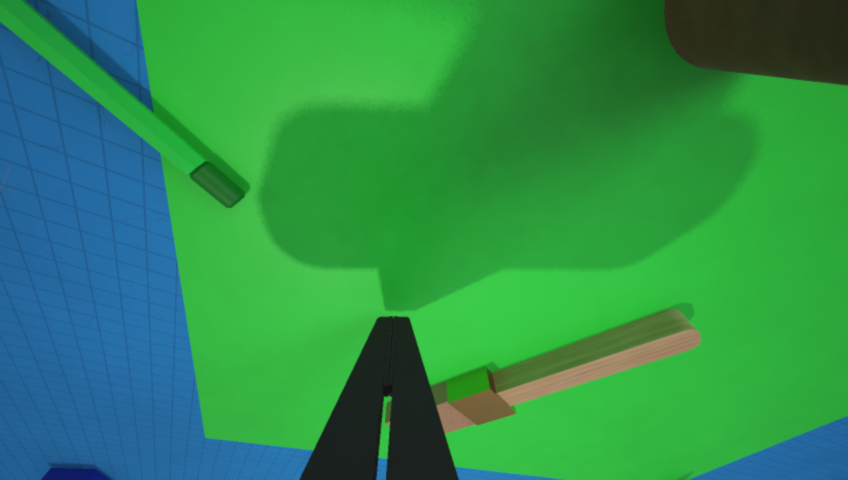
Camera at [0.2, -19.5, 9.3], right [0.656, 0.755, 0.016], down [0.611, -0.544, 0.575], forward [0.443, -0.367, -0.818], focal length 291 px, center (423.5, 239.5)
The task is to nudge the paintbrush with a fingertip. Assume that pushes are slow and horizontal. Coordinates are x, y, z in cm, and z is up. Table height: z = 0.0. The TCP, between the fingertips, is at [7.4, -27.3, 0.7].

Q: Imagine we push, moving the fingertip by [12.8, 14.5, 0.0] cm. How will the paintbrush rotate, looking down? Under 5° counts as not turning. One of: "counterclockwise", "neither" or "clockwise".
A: neither

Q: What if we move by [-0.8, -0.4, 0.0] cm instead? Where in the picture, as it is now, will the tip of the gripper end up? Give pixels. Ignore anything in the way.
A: [375, 317]

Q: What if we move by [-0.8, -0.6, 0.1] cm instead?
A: [370, 321]

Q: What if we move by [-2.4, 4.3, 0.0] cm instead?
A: [434, 235]
